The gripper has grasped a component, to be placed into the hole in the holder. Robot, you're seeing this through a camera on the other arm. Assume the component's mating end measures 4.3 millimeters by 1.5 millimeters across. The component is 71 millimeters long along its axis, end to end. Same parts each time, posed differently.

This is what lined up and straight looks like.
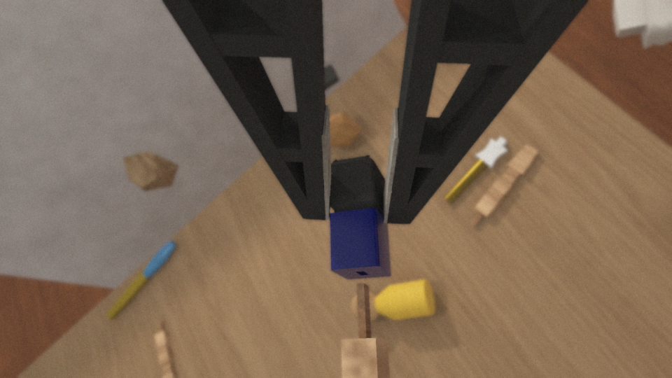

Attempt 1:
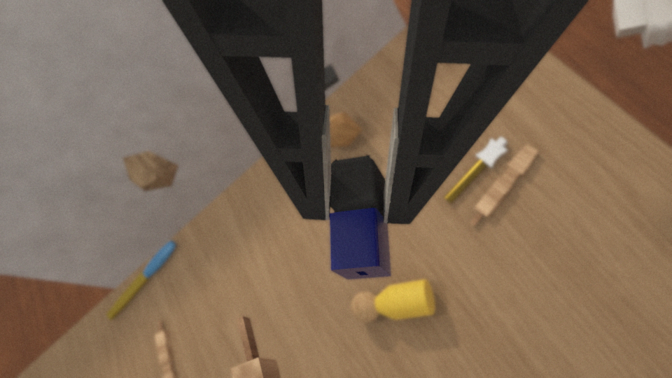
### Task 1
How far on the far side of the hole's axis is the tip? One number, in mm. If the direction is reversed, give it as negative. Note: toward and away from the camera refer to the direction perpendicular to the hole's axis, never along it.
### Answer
20
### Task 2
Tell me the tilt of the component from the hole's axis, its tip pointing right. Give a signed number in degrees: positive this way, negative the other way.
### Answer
-16.4
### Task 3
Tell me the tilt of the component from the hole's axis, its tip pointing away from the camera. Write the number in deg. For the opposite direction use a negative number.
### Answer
7.8
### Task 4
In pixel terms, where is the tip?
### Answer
(243, 317)
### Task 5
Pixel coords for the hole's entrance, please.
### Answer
(362, 273)
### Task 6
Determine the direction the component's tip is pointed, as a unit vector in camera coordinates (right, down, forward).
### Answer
[-0.32, -0.85, 0.43]

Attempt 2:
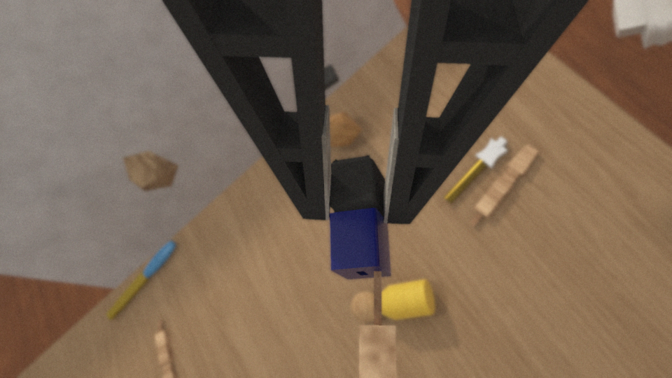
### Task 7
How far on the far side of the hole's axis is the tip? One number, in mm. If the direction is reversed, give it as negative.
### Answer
-1
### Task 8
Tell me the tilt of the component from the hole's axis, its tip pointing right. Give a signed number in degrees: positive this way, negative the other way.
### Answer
3.0
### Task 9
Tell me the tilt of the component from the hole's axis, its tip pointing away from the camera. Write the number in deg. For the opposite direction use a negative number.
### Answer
1.4
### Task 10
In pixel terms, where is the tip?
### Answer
(377, 273)
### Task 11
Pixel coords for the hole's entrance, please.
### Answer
(362, 273)
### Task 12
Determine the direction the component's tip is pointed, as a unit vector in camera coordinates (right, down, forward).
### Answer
[0.03, -0.93, 0.37]

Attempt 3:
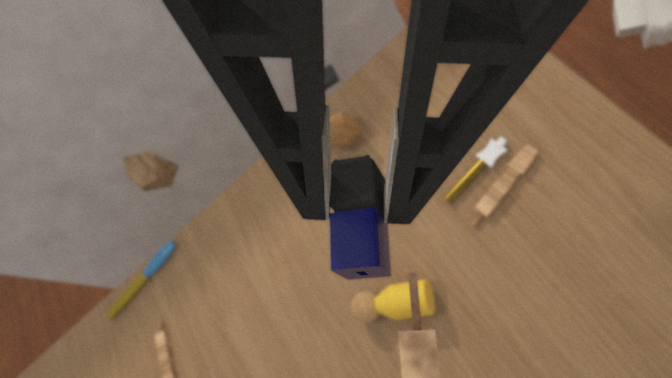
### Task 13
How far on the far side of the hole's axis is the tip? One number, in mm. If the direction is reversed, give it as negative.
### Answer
-2
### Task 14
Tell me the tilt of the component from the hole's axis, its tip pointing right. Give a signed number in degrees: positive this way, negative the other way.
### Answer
-0.7
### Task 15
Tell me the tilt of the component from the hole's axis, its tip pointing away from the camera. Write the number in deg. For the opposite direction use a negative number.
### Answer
-3.5
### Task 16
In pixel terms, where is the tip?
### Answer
(412, 274)
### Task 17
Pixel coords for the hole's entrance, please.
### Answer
(362, 273)
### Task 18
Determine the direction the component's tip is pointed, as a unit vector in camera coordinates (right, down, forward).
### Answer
[-0.04, -0.96, 0.29]

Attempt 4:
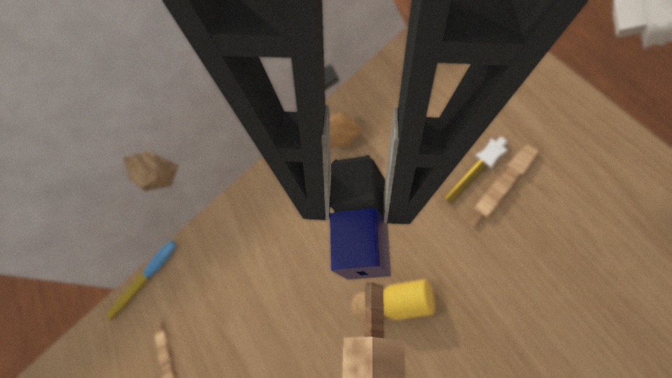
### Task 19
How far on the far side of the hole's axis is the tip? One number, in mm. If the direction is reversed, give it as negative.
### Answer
-1
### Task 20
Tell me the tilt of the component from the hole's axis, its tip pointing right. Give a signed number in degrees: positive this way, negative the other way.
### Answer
3.1
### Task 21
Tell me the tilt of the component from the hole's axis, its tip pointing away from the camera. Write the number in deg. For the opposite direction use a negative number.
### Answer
1.9
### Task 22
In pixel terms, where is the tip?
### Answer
(374, 283)
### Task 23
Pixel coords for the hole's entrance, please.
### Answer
(362, 273)
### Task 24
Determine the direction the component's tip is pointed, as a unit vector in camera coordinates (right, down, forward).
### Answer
[0.03, -0.93, 0.38]

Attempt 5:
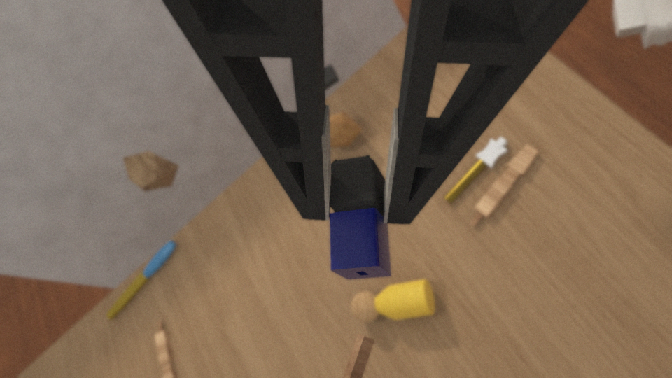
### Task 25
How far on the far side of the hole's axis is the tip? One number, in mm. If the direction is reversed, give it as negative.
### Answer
1
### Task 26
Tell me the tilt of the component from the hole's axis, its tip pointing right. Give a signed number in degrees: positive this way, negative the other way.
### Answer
22.4
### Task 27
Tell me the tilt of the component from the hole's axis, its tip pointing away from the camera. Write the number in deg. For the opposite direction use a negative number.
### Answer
-2.0
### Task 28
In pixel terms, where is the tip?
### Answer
(366, 336)
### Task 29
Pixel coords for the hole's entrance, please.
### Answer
(362, 273)
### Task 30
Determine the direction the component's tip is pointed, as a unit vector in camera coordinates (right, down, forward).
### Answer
[0.35, -0.89, 0.27]

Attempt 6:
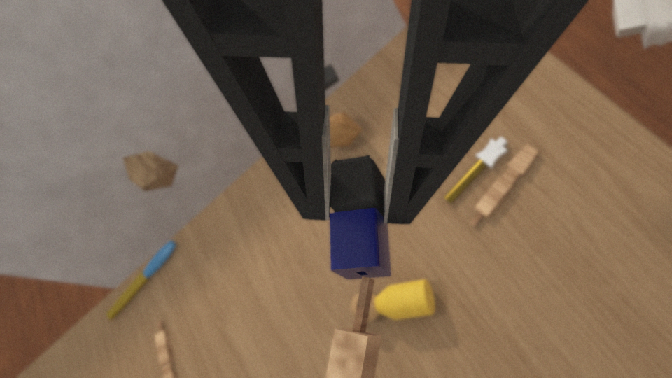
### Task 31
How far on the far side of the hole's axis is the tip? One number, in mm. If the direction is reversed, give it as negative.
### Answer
-1
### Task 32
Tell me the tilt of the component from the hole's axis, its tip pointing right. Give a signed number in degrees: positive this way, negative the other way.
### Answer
12.9
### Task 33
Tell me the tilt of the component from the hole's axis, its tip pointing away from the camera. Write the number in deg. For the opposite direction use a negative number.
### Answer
-7.6
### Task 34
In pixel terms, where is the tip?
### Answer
(368, 277)
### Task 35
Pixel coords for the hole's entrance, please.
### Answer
(362, 273)
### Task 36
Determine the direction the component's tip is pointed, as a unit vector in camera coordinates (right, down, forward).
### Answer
[0.19, -0.96, 0.20]

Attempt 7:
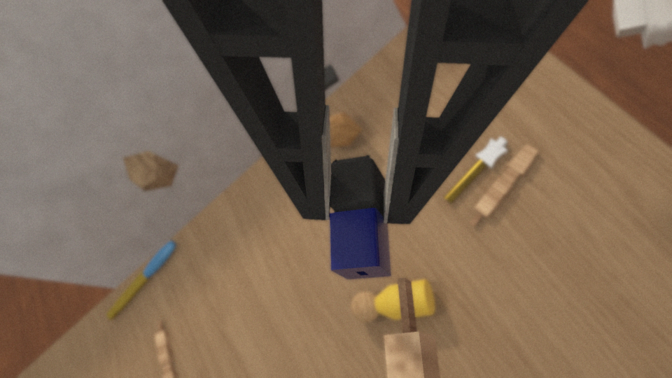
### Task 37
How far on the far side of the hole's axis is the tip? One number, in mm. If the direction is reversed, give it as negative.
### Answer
-2
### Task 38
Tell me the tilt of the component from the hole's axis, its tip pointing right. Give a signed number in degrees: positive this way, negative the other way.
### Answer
-1.6
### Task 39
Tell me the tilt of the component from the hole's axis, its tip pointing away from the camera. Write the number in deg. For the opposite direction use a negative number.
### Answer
3.2
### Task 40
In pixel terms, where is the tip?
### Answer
(404, 279)
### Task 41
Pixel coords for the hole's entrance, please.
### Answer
(362, 273)
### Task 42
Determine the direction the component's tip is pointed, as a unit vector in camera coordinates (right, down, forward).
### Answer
[-0.05, -0.91, 0.40]
